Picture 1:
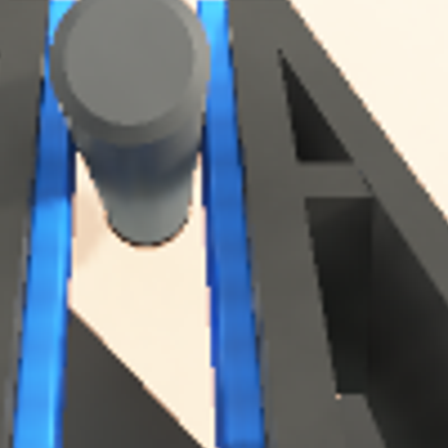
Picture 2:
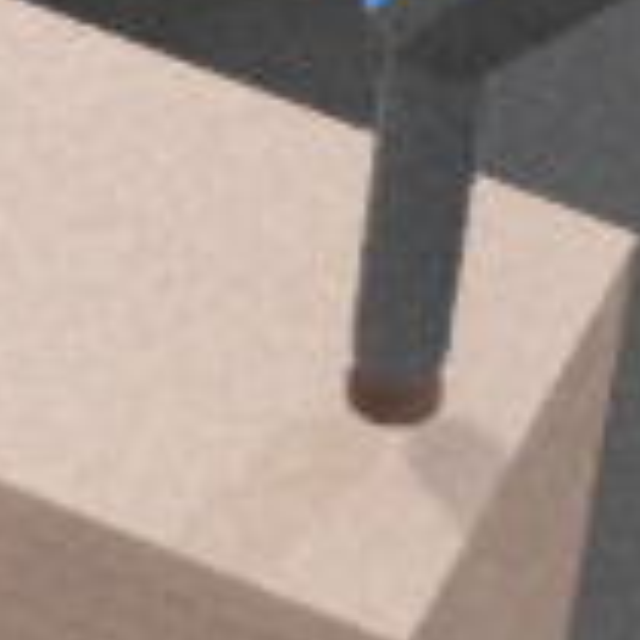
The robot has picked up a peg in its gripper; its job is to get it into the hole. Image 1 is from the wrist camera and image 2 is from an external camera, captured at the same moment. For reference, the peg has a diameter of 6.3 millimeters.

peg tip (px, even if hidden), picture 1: x=147, y=196
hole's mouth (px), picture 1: x=147, y=201
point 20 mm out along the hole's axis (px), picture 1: x=147, y=175
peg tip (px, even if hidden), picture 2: x=398, y=353
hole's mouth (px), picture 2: x=394, y=388
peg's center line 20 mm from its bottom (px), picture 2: x=426, y=143
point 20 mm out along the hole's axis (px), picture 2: x=420, y=179
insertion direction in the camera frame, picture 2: [0.02, 0.59, 0.81]
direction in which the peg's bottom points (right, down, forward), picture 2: [0.02, 0.58, 0.81]
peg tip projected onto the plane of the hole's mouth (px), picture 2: x=393, y=388
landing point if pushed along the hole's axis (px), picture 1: x=147, y=201
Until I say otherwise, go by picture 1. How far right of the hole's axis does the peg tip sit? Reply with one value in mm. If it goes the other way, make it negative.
0.0
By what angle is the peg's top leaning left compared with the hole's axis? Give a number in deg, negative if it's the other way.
+1
